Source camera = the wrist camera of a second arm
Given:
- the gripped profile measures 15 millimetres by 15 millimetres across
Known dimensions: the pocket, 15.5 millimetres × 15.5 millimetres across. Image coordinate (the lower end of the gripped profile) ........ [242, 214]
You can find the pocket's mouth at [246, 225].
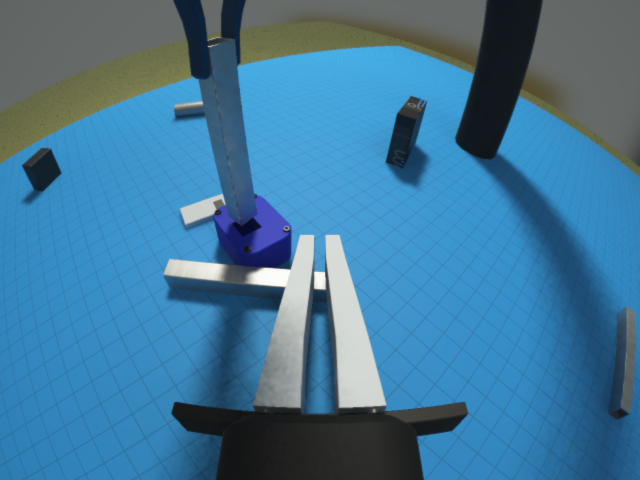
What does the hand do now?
Swing the gripped profile's rear end 3° to the right, pivoting on its lower end. Roll it 11° clockwise, as seen from its rear end. Move the gripped profile 1.7 mm to the right and 4.4 mm toward the viewer. Then slide it straight in.

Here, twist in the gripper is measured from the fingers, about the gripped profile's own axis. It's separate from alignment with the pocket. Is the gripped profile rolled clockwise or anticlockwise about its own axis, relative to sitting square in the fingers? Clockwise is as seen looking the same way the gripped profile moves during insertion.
Clockwise

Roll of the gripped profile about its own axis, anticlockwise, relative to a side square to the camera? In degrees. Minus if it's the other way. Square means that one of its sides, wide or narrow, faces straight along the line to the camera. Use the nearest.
32
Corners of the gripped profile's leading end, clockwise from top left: [227, 215], [243, 203], [258, 213], [241, 226]
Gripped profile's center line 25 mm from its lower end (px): [237, 186]
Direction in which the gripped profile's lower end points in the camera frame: [-0.03, 0.64, 0.77]
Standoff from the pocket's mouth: 6.4 mm
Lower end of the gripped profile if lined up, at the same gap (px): [245, 218]
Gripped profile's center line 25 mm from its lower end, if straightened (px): [239, 185]
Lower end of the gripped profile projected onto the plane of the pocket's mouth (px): [243, 221]
